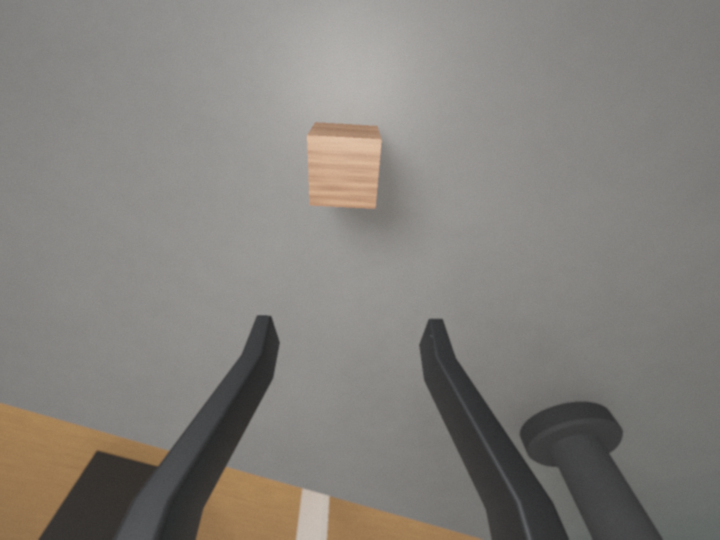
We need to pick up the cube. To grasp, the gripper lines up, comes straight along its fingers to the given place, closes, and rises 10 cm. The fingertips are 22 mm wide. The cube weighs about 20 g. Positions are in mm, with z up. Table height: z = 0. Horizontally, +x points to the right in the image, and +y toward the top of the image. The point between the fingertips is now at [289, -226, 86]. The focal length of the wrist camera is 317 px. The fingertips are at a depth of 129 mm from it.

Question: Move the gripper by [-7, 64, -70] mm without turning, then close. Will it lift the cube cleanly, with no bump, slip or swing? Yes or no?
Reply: Yes

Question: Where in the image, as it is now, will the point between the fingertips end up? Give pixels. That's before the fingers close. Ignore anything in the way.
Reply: [336, 128]
